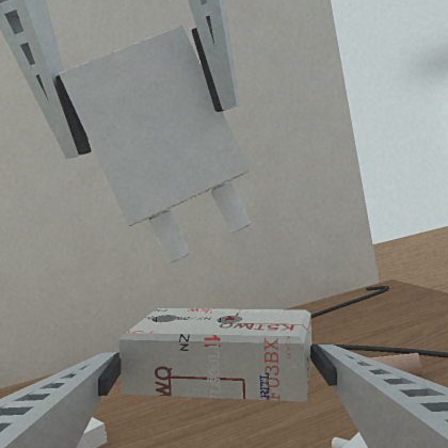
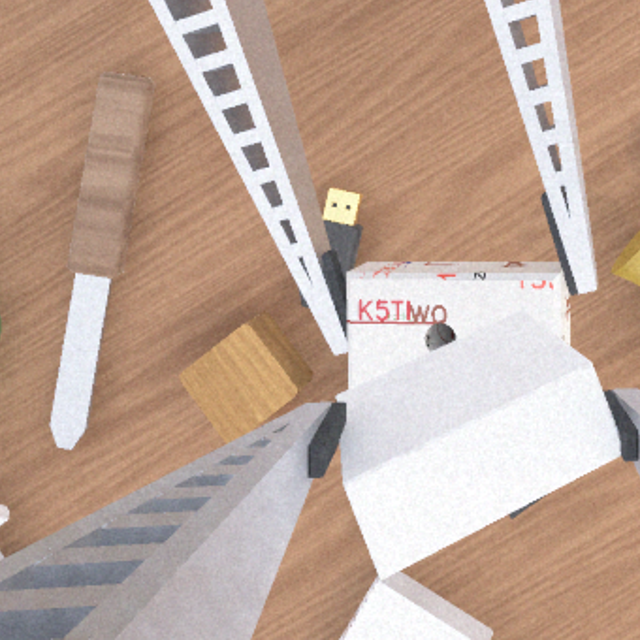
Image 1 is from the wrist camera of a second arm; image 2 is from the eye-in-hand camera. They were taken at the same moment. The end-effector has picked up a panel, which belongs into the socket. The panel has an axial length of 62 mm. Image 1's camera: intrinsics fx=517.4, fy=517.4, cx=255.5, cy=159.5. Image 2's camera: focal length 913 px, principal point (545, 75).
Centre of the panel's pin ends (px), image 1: (210, 244)
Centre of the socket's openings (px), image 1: (196, 319)
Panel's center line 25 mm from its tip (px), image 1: (175, 167)
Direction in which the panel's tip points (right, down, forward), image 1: [0.42, 0.91, -0.03]
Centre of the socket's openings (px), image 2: (483, 340)
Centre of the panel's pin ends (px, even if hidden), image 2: (435, 368)
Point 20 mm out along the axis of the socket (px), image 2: (461, 365)
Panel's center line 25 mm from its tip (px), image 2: (452, 399)
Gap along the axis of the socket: 22.1 mm
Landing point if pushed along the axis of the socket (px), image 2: (461, 340)
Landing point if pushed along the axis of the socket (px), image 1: (213, 319)
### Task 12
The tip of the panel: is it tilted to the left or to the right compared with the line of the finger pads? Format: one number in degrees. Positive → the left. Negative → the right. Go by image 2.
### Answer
8.8
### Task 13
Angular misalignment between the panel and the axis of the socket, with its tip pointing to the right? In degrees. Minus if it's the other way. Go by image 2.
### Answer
-22.6
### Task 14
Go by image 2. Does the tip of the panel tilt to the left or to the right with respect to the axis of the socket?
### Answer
Left
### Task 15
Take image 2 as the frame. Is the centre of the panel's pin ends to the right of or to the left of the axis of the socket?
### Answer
Left
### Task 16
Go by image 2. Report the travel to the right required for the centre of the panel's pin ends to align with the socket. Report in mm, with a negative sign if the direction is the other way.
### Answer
5.0
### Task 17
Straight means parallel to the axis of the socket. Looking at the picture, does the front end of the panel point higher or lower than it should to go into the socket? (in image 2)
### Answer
lower
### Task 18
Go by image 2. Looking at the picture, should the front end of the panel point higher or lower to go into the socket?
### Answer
higher
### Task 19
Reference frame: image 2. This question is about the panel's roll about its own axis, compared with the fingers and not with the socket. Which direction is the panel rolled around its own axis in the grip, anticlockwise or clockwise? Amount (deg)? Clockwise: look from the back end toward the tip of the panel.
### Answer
20.6 deg anticlockwise
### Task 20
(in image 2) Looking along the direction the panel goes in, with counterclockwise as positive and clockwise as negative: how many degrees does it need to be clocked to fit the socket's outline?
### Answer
-20.3°
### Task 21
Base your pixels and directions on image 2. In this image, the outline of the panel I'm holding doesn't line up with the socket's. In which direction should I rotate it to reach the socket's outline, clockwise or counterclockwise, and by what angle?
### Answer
Clockwise, 20.3°.
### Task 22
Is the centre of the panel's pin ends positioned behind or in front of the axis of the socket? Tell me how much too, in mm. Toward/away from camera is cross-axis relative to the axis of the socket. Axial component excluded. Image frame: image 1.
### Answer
1.3 mm in front
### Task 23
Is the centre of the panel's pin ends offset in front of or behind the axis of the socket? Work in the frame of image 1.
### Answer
In front
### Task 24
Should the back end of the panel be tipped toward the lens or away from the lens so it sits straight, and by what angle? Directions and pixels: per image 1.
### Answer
Toward the lens, 3.7°
